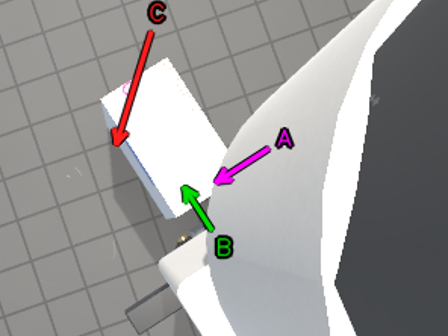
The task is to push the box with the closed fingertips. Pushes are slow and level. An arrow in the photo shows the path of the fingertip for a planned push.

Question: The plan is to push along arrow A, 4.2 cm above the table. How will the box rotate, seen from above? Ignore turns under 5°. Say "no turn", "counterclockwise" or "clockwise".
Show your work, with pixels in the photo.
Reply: The push goes from [267, 149] to [217, 181].
In the photo, it goes mostly left.
The center of mass is at [166, 147]. Projected to the push's height, it's at [168, 142].
The push's line passes below the center of mass.
Pushing left, below the center of mass, turns it clockwise.
Answer: clockwise
